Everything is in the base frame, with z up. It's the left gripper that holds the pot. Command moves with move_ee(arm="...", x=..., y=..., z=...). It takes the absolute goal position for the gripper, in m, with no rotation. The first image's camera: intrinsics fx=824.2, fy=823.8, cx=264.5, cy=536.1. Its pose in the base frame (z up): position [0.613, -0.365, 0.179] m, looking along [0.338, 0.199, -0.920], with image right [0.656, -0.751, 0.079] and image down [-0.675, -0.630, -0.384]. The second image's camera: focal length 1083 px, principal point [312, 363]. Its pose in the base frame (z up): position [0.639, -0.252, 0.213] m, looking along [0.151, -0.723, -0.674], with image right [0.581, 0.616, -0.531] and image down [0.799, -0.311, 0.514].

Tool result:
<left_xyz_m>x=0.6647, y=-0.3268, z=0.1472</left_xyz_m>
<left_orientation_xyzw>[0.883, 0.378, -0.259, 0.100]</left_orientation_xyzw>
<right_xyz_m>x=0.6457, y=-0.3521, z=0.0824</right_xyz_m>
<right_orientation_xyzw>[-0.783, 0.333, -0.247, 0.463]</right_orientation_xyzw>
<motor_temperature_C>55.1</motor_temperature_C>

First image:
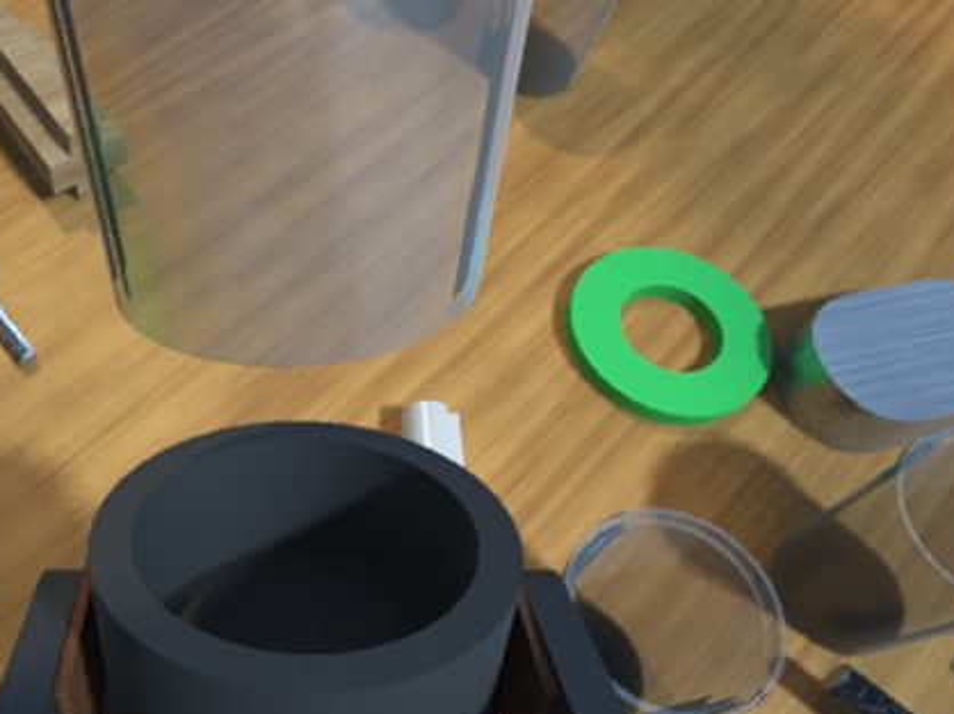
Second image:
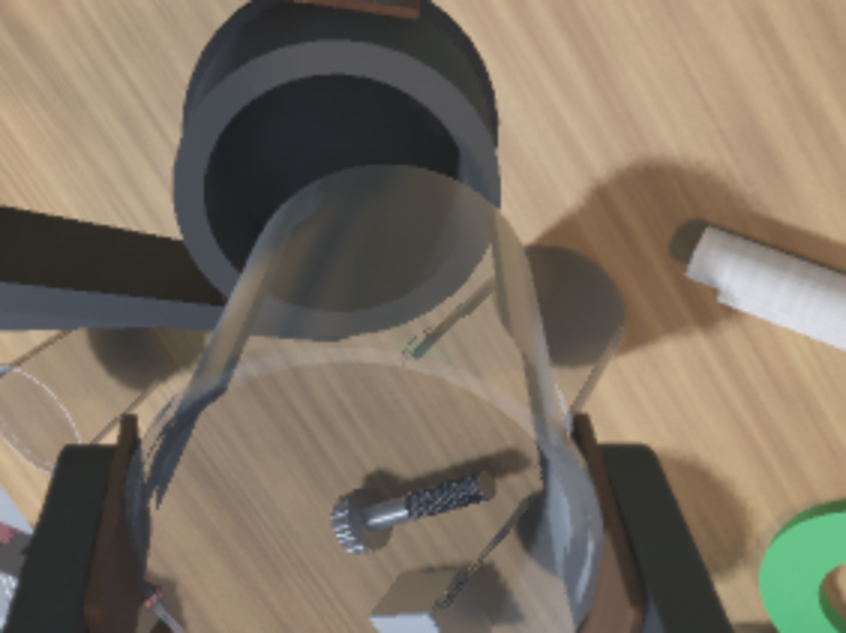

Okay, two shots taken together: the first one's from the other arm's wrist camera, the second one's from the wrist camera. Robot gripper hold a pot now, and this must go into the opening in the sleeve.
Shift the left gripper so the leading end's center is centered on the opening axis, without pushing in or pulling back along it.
move_ee(arm="left", x=0.6610, y=-0.3316, z=0.1506)
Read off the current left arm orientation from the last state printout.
[0.883, 0.378, -0.259, 0.100]
